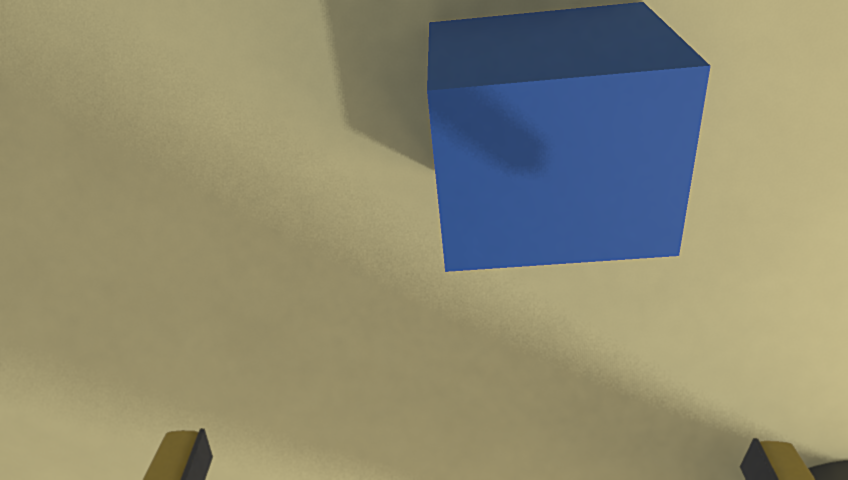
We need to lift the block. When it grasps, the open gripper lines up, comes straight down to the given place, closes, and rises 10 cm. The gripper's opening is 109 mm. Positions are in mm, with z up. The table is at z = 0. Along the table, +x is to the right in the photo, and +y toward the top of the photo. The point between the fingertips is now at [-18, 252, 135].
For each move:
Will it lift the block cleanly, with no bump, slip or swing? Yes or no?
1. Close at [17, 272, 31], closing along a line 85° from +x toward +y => Yes
